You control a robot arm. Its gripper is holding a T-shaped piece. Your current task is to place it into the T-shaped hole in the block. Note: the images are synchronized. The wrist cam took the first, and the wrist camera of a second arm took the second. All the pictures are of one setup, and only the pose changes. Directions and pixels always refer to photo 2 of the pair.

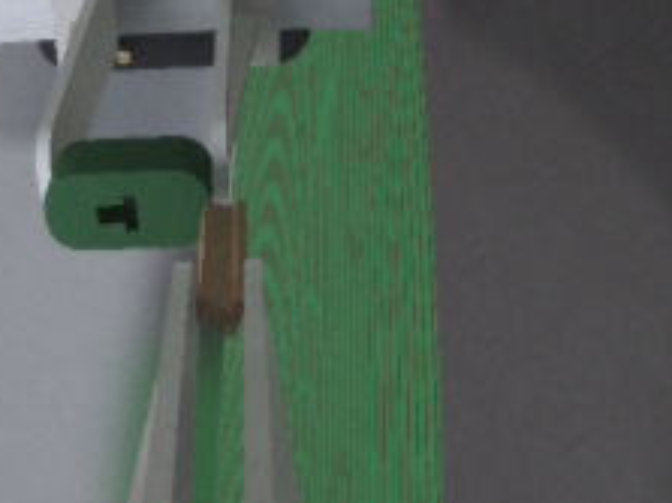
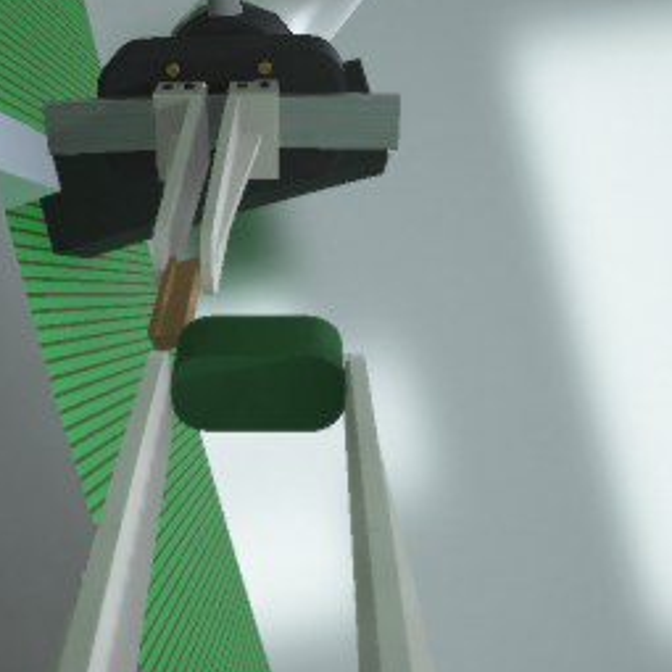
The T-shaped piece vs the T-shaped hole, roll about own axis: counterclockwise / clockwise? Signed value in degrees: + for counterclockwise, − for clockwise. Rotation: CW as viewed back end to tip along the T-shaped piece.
-18
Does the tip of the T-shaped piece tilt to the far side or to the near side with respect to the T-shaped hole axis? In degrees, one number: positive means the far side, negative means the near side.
1

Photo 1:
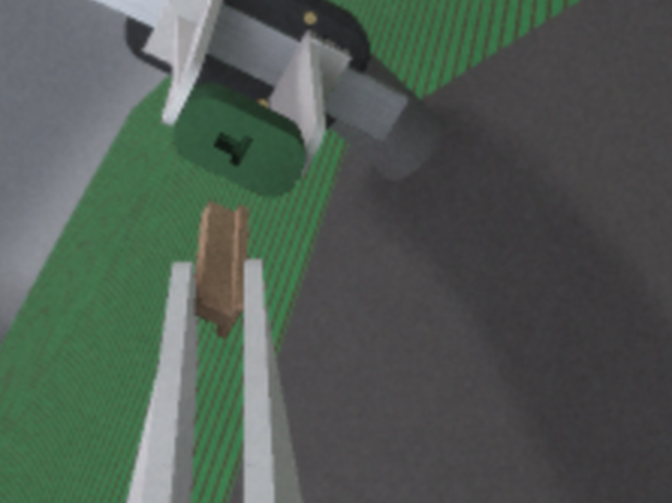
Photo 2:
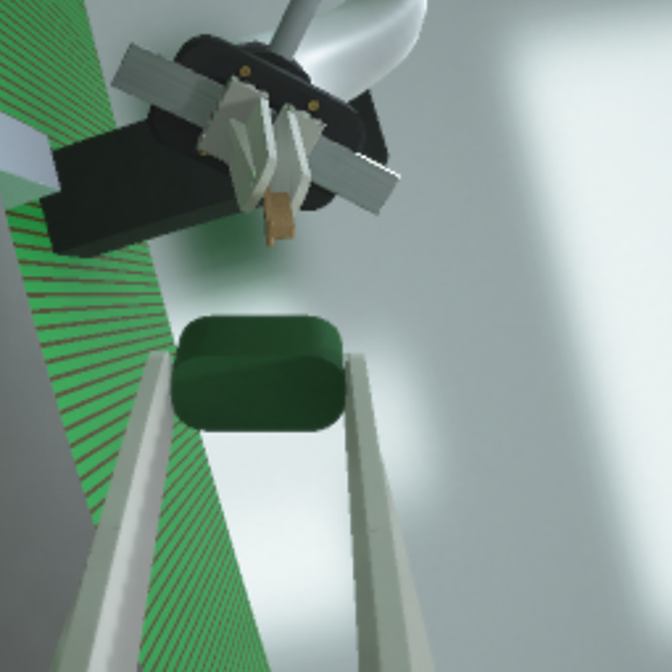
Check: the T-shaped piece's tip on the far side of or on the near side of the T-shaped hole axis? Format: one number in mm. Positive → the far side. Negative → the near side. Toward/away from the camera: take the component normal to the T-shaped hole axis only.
-3
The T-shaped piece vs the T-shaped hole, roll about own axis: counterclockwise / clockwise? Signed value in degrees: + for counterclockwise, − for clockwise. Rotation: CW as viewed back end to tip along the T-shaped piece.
0
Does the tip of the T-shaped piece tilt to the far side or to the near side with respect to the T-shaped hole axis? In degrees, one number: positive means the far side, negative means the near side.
-7
